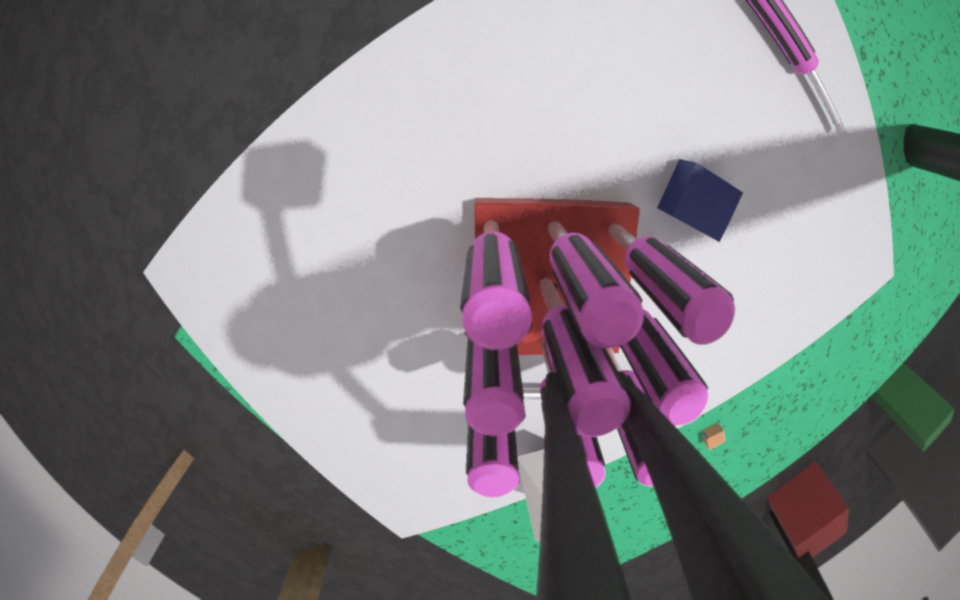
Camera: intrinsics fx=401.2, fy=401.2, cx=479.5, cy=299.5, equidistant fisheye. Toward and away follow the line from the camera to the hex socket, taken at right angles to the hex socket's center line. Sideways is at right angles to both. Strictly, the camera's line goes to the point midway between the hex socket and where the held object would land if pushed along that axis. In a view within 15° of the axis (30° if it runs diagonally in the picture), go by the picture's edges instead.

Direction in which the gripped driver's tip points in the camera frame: [0.01, -0.37, 0.93]
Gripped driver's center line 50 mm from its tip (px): [559, 316]
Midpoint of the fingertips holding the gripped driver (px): [584, 375]

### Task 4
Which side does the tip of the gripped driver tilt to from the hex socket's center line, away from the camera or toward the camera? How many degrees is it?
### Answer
Away, 3 degrees

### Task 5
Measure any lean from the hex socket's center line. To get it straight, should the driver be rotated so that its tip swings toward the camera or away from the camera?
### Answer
Toward the camera

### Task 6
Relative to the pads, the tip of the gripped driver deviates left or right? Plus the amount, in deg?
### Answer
0 degrees

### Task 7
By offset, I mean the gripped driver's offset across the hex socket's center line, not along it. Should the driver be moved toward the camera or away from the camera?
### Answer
away from the camera

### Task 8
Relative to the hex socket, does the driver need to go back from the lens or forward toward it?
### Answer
Back from the lens, 6 mm.

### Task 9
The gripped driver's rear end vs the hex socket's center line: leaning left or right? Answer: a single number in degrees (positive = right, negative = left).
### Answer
1
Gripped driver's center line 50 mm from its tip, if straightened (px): [559, 321]

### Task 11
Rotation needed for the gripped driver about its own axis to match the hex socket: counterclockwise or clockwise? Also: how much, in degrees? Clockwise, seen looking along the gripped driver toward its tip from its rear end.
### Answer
Counterclockwise, 1 degree
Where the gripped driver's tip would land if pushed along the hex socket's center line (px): [545, 281]
